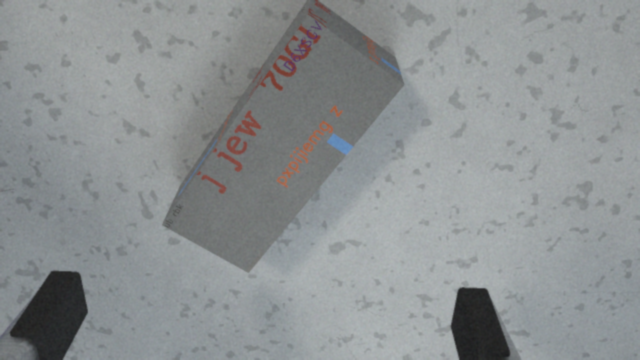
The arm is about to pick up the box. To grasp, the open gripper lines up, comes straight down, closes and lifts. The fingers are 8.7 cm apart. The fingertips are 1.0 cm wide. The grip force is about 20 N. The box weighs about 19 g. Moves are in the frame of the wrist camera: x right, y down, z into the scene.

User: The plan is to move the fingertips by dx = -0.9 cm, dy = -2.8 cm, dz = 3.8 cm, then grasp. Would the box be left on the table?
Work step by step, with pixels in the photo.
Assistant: Open fingertips: [108, 175] and [396, 187]
Their height above the table: 3.3 cm
Way in: clear.
Between the pads: nothing. They close 0.6 cm short of it.
Answer: Yes
